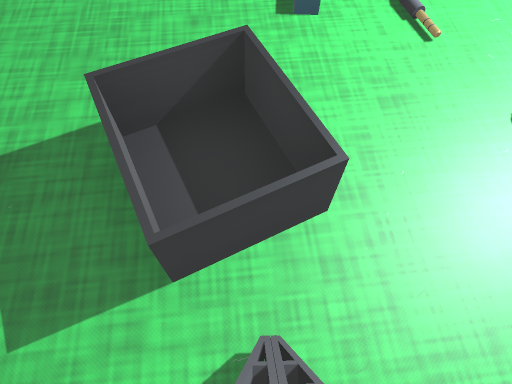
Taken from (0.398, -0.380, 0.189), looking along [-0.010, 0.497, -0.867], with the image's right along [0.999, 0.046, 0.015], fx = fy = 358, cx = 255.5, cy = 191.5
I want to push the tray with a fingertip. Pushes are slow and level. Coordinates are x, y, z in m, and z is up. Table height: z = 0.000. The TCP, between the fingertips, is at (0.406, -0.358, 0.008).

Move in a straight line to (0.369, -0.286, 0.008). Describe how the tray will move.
It slides, and turns clockwise by about 10° (seen from above).

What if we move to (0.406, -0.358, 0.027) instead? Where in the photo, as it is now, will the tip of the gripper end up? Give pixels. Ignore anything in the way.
(272, 337)
